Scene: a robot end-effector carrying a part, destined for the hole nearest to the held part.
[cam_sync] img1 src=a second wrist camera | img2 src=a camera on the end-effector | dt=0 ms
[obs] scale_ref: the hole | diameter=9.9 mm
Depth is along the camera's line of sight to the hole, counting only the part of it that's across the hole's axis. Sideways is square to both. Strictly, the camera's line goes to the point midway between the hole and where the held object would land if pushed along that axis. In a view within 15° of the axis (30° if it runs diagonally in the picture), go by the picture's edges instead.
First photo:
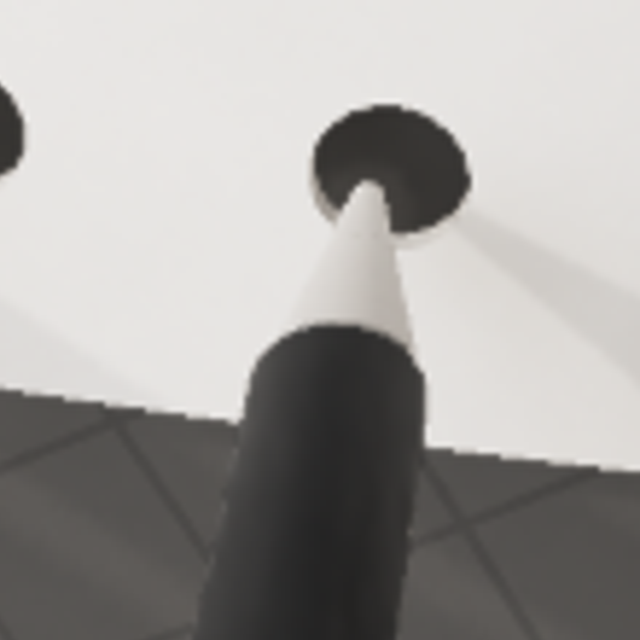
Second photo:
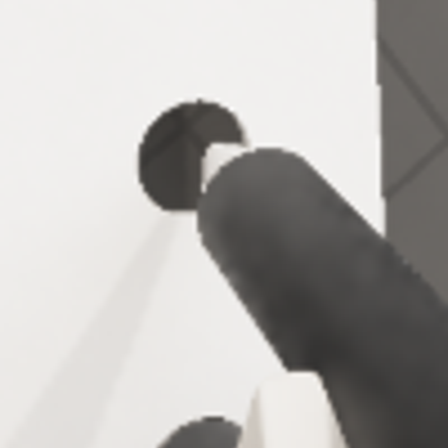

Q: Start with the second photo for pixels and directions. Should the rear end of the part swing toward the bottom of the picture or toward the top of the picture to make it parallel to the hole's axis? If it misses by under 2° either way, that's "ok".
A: up
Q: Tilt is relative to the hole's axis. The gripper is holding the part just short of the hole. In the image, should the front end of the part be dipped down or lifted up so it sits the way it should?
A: down
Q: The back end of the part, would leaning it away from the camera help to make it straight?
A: Yes
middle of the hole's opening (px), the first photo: [389, 179]
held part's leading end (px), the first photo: [368, 195]
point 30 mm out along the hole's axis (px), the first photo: [299, 483]
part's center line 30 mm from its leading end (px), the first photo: [308, 565]
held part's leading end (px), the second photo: [215, 154]
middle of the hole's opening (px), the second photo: [194, 159]
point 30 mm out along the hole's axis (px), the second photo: [323, 230]
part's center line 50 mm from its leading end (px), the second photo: [384, 363]
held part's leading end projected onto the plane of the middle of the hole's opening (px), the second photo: [203, 148]
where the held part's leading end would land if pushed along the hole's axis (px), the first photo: [376, 165]
